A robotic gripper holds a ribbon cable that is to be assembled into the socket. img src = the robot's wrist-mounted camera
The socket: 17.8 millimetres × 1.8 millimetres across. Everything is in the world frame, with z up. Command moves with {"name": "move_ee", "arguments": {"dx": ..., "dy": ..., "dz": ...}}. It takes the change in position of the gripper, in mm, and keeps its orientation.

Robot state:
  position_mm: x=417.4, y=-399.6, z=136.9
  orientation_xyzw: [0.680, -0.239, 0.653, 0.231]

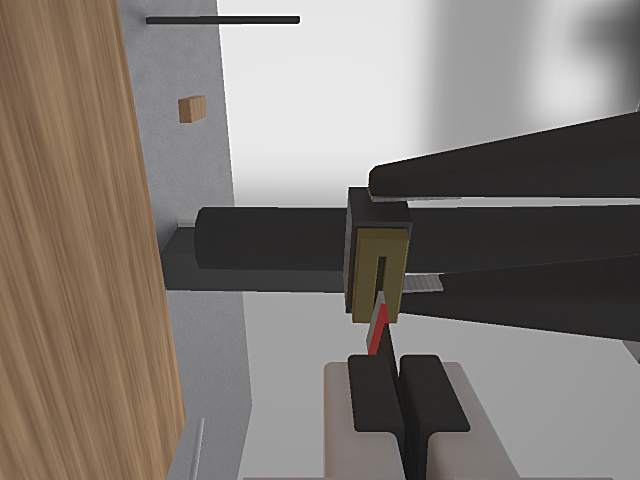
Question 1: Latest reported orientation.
[0.680, -0.239, 0.653, 0.231]
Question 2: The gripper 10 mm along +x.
{"name": "move_ee", "arguments": {"dx": 10.0, "dy": 0.0, "dz": 0.0}}
